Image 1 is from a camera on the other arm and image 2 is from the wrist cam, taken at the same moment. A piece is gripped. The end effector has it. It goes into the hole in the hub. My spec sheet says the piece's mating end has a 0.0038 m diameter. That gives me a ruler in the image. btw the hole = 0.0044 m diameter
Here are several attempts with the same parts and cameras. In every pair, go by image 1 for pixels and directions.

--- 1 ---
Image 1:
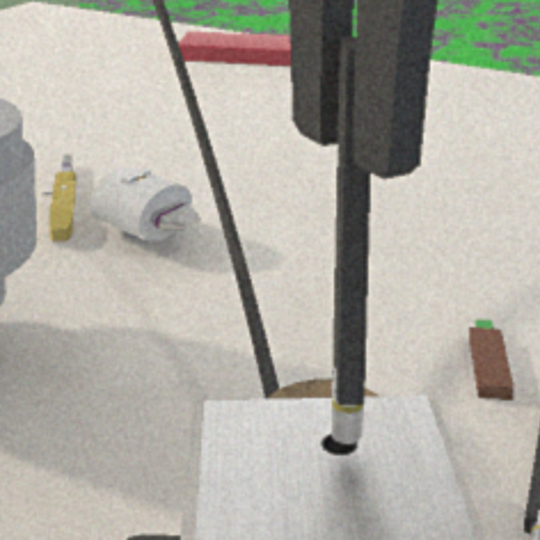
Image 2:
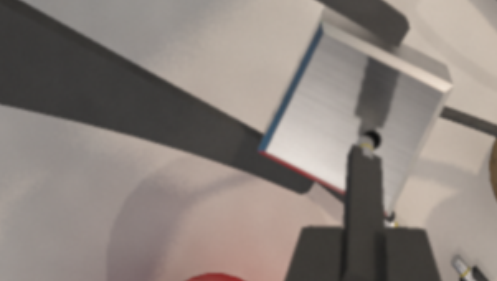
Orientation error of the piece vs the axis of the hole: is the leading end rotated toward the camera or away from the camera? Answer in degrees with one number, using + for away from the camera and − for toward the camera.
0
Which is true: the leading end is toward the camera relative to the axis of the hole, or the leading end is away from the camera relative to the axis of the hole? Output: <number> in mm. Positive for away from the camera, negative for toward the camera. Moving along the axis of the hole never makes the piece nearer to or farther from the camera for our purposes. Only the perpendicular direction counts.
-1
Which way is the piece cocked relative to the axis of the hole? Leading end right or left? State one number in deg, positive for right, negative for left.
0
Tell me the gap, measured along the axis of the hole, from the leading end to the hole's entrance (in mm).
2

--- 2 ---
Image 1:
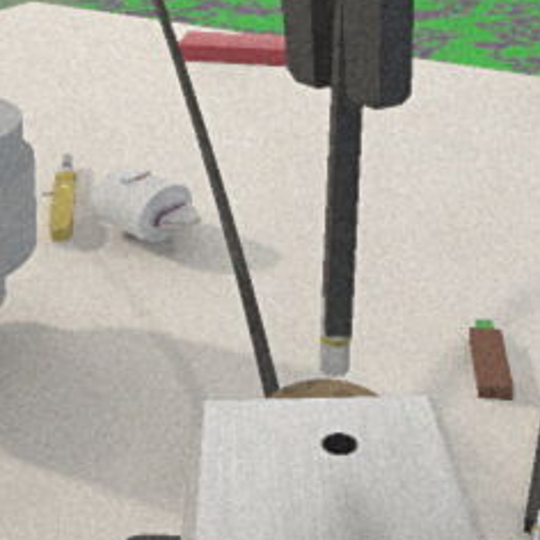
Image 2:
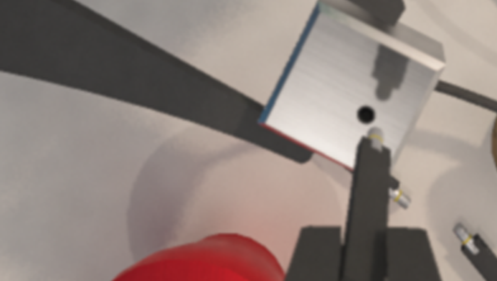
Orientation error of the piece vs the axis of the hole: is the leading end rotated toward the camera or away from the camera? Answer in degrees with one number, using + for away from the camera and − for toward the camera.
0
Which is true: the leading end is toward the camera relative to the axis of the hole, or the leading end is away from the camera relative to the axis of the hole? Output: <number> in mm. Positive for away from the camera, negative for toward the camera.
2
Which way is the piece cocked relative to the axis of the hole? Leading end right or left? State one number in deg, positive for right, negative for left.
-1
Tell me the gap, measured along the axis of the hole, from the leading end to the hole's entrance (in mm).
8

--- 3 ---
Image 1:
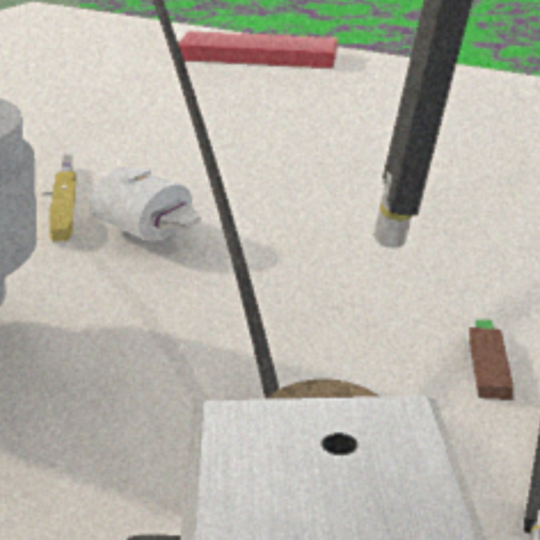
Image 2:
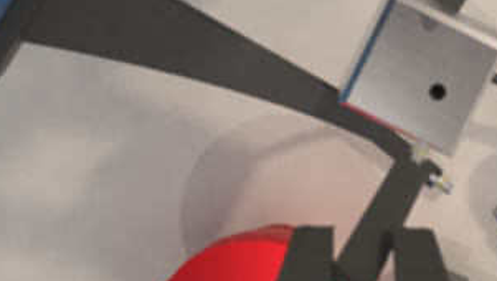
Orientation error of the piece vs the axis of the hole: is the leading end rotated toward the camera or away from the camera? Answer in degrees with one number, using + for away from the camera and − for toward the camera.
15
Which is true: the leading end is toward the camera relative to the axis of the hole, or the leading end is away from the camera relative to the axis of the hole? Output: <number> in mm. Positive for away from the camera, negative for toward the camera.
-4
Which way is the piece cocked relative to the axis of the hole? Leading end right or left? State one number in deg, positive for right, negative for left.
-9
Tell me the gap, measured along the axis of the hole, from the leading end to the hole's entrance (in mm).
29

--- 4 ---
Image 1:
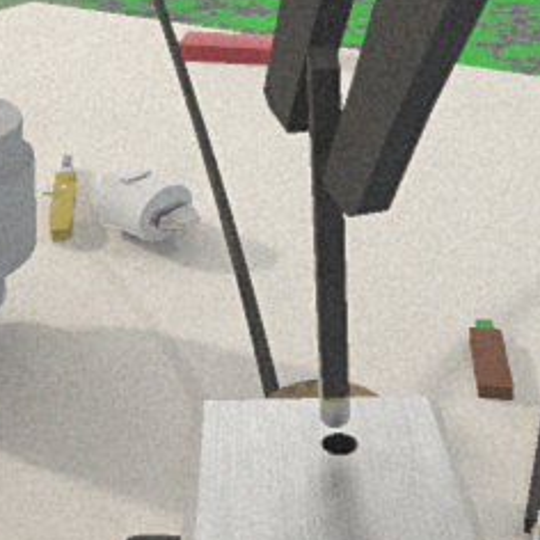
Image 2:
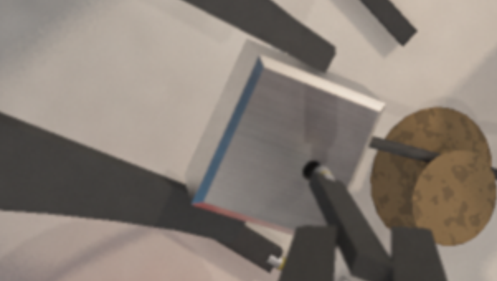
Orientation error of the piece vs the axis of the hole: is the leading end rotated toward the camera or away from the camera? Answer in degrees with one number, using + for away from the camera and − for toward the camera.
11
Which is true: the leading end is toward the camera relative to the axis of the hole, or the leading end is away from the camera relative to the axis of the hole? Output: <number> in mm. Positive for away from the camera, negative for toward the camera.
1
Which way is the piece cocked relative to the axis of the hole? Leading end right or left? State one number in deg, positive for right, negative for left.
3
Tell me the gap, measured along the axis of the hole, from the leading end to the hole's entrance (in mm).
3
